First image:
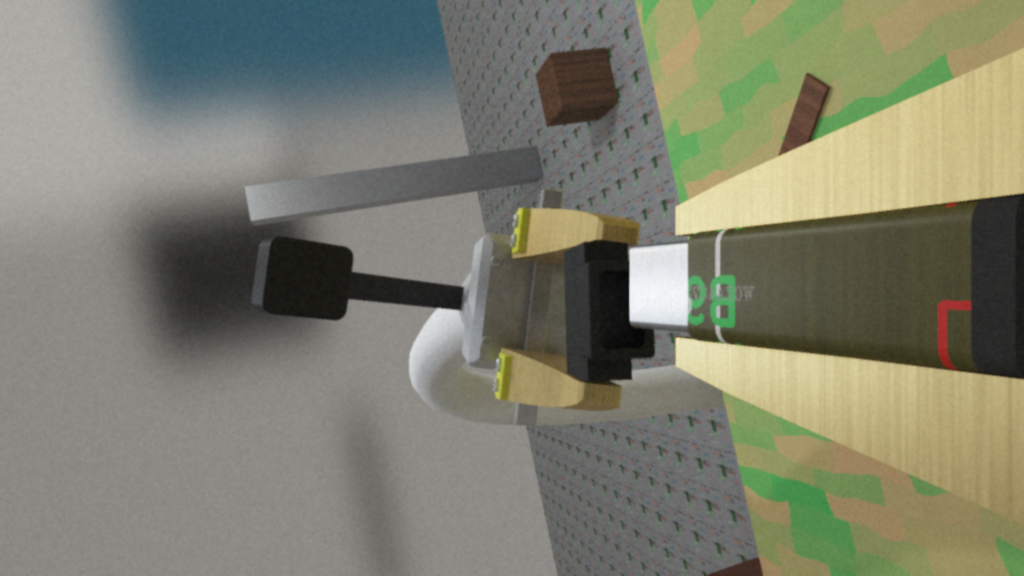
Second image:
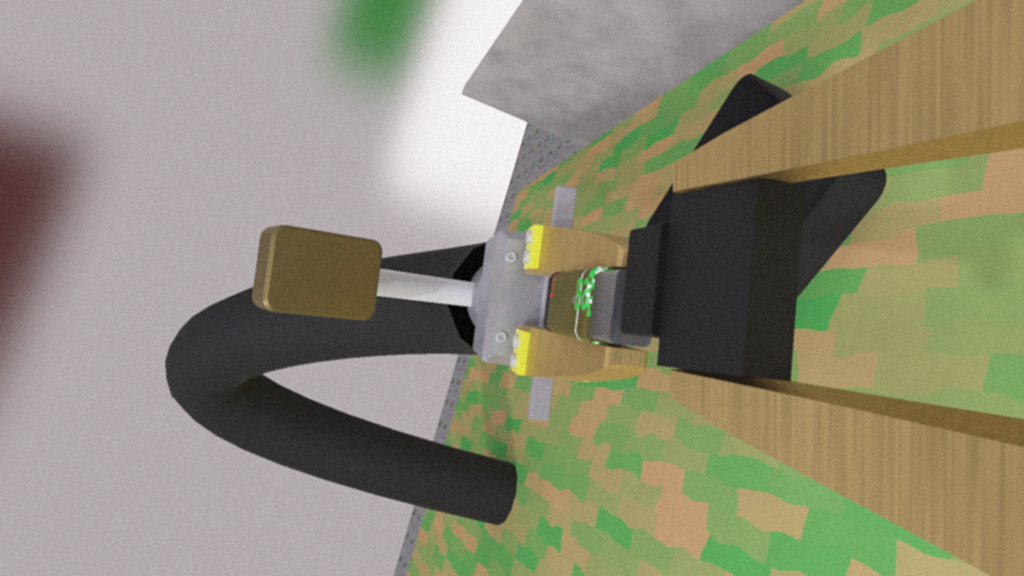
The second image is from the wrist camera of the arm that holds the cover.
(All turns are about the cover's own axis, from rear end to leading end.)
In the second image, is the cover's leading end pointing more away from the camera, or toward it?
away

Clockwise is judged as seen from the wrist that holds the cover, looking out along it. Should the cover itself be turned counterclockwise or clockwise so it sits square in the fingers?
counterclockwise
